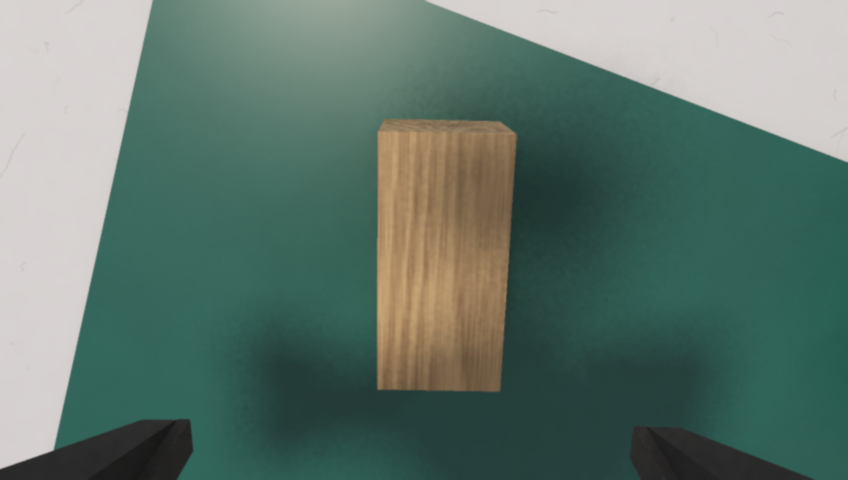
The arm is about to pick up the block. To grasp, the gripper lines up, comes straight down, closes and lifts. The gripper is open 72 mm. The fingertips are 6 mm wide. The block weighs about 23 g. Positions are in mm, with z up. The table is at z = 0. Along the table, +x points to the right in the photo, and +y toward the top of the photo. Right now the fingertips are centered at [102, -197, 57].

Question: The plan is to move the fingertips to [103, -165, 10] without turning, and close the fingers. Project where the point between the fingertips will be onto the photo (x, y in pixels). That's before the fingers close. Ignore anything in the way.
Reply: [417, 187]

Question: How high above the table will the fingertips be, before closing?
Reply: 10 mm

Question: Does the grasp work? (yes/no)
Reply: yes
